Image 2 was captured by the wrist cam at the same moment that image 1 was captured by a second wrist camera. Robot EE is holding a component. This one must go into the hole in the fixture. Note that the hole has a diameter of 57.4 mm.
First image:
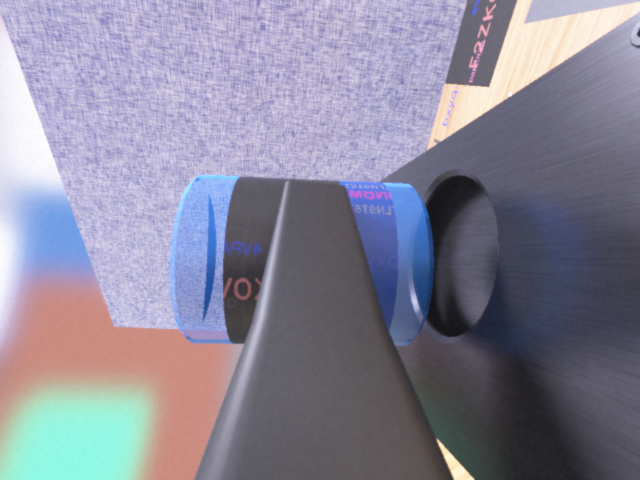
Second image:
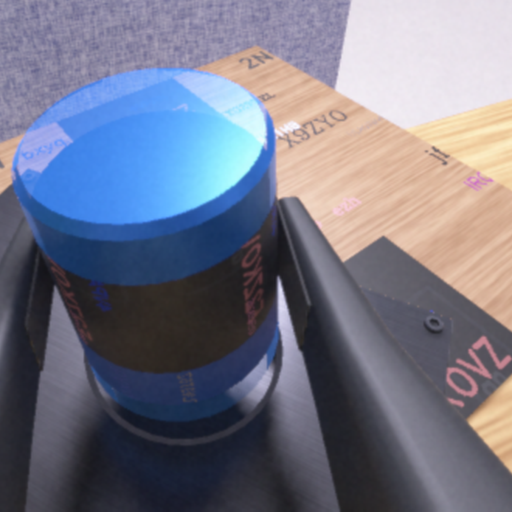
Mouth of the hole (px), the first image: (441, 254)
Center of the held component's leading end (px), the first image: (404, 263)
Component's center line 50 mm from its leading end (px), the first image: (259, 259)
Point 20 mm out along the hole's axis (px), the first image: (389, 250)
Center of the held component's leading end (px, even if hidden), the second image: (181, 325)
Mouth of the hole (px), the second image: (182, 339)
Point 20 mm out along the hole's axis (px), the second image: (181, 300)
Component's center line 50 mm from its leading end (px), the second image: (155, 202)
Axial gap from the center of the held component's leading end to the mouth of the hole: 1.47 cm
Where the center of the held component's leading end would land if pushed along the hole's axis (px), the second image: (183, 353)
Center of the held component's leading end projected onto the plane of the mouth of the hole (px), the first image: (444, 266)
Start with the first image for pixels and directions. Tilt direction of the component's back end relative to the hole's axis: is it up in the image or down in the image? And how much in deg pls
Down, 3°
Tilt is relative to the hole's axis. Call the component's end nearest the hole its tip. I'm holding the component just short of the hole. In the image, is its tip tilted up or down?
Up
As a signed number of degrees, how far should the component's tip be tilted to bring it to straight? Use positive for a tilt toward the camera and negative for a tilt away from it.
-5°
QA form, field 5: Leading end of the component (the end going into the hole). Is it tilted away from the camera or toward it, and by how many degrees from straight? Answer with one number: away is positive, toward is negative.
-5°
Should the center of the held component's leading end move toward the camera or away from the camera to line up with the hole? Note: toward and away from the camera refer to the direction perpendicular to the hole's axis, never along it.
Away
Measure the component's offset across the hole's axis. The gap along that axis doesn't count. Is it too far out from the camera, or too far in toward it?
Too far in toward the camera, 2.2 mm.
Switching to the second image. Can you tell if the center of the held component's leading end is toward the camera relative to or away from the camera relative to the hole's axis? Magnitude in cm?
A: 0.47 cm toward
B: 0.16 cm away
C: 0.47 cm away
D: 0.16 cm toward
A
